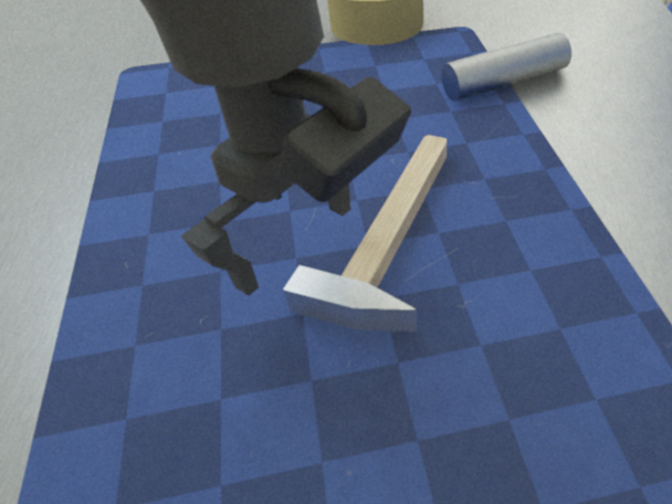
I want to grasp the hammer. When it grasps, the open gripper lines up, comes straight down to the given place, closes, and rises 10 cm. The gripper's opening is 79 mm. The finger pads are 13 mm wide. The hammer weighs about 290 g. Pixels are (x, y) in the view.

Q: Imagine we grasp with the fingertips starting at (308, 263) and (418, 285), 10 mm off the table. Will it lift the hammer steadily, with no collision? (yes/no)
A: yes
